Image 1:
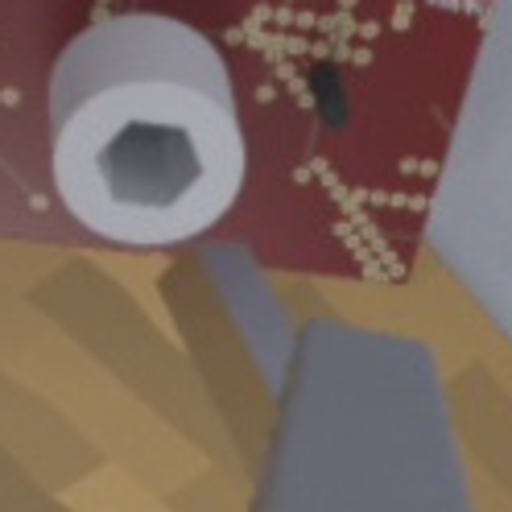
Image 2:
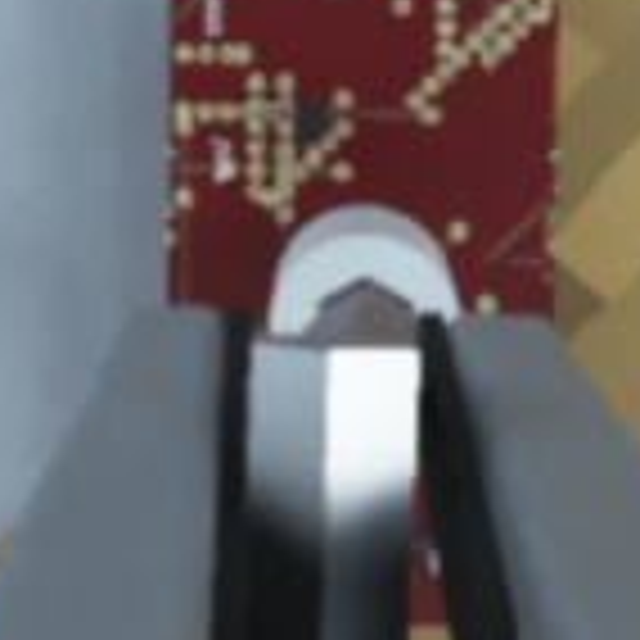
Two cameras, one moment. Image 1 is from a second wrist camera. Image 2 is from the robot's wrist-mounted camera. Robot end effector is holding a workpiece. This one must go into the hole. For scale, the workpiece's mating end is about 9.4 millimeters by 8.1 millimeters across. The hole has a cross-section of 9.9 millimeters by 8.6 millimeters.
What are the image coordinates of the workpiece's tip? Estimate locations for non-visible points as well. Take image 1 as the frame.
(206, 279)

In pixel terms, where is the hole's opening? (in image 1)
(149, 165)

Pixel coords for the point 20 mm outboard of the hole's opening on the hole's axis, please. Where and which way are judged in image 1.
(167, 295)

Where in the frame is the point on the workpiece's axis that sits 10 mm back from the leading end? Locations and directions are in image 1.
(242, 347)

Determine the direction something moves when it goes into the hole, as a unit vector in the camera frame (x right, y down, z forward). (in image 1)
[-0.19, -0.66, 0.73]

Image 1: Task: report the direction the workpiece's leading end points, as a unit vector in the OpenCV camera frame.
[-0.37, -0.62, 0.69]

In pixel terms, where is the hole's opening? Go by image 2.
(365, 329)

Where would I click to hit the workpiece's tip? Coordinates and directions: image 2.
(369, 345)

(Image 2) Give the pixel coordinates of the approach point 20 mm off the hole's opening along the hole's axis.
(368, 403)

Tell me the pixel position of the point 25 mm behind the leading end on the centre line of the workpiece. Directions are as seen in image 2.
(354, 384)

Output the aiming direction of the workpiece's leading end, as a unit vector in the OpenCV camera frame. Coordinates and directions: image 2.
[0.12, 0.14, 0.98]

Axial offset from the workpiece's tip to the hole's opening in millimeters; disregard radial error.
16.9 mm

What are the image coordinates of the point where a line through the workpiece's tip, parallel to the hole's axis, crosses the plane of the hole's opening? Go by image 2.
(366, 289)

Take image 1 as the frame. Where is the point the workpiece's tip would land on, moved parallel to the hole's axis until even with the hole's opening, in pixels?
(188, 171)

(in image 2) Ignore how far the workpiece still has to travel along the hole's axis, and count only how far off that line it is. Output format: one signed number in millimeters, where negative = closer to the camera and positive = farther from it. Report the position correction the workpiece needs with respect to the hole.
3.5

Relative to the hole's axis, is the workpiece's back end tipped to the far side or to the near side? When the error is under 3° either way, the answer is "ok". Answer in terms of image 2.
Near side

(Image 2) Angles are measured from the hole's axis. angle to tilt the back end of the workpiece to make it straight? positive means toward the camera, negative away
-11°

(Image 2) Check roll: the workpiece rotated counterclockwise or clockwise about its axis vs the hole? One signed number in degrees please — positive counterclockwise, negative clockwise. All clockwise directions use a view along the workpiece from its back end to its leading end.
-1

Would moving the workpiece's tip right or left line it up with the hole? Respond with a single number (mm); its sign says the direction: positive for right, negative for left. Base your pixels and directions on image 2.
-0.3

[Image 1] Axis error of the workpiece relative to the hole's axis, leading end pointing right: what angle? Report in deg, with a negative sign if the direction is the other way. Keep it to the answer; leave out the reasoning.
-11

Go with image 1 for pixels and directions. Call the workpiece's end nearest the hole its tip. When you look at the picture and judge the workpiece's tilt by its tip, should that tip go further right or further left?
The tip should go further right.
